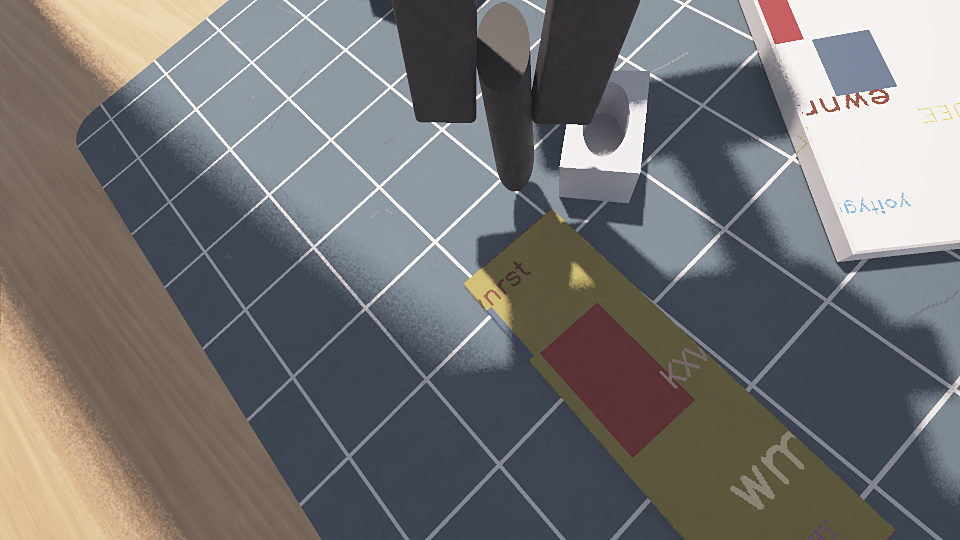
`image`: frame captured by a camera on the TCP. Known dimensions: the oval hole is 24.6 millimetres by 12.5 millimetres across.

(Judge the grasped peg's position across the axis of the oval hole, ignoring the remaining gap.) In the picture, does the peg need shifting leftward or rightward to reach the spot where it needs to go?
It needs shifting rightward.
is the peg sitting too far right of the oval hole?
no
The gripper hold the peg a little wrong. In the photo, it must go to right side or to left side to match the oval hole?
Right side
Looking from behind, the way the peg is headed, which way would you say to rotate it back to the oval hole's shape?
Clockwise.
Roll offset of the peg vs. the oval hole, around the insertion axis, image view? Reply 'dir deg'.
ccw 11
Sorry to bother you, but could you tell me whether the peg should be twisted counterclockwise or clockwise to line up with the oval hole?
Clockwise
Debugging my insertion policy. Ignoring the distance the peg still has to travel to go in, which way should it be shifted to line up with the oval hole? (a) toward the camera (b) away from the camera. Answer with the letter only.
b
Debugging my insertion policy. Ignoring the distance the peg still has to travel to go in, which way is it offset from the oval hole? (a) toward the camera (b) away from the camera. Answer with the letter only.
a
